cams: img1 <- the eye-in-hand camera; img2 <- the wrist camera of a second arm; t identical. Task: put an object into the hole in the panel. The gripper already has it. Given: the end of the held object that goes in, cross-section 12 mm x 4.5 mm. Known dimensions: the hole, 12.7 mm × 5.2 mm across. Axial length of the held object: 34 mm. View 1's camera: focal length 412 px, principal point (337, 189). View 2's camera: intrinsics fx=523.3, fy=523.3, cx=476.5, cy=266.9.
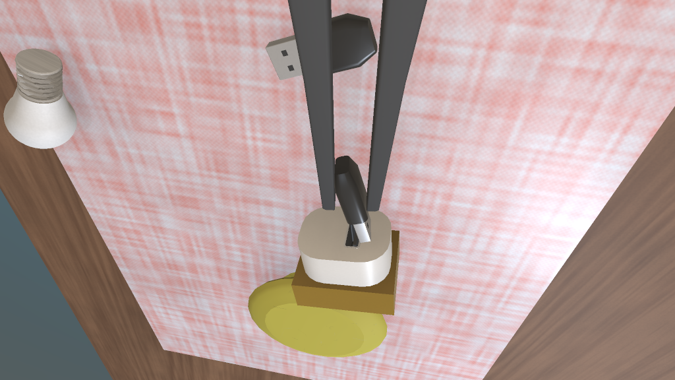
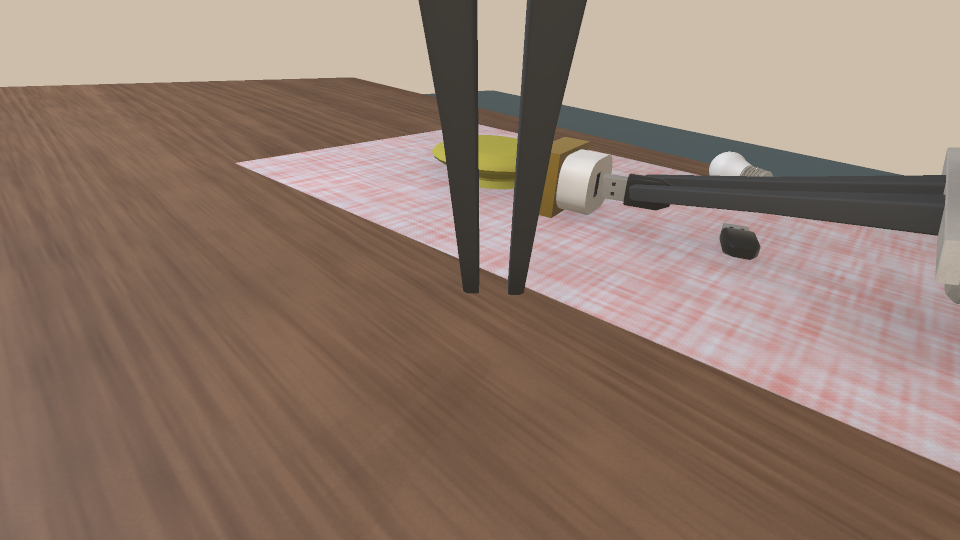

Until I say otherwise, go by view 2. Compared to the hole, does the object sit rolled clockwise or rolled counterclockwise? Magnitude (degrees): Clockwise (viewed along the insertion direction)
Counterclockwise, 8 degrees
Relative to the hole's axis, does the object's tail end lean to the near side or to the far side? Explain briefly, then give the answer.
Tip at (602, 185)
10 mm back along its center line: (622, 188)
If it were straight, that would be at (621, 189)
The difference has a component of 0.8 px to the far side
At about 0.48 px/mm, that's 0.8 / 0.48 = 1.7 mm
Its tail end leans asin(1.7 / 10) = 10° that way, so its tip points to the near side
Answer: Far side
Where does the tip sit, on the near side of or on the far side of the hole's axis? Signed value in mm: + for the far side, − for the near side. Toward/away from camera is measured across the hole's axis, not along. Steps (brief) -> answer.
View 2: tip at (602, 185), hole at (596, 184)
View 1: tip at (365, 231), hole at (353, 234)
Let g be the gap along the axis, d the offset away from view 2's camera, and s the offset downward in view 2
s ≈ -0.3 mm
In view 2 it looks 2.9 mm out along the axis: 0.96 g + 0.28 d = 2.9
In view 1 it looks 4.8 mm across the axis (right is positive): -0.87 d + 0.5 s = 4.8
Solving: g = 4.7 mm, d = -5.7 mm
Answer: -5.7
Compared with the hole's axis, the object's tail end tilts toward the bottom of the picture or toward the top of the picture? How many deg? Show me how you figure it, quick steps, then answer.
Tip at (602, 185)
10 mm back along its center line: (622, 188)
If it were straight, that would be at (621, 189)
The difference has a component of 1.1 px toward the top of the picture
At about 2.0 px/mm, that's 1.1 / 2.0 = 0.6 mm
Its tail end leans asin(0.6 / 10) = 3° that way, so its tip points toward the bottom of the picture
Answer: Up, 3 degrees
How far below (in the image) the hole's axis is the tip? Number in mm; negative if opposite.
-0.3
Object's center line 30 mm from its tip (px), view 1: (345, 174)
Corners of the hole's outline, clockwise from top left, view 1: (349, 222), (362, 223), (357, 246), (345, 245)
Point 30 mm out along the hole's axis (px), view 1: (347, 179)
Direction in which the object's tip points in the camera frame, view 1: [0.28, 0.73, 0.62]
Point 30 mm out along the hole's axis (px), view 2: (653, 197)
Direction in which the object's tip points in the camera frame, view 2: [-0.93, -0.21, 0.30]
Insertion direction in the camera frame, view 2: [-0.85, -0.28, 0.44]
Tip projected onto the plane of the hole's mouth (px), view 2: (594, 183)
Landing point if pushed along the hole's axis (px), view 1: (366, 238)
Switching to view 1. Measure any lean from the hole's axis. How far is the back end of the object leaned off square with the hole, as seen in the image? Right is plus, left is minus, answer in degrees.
-10°
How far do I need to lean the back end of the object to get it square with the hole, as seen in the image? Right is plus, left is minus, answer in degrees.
10°
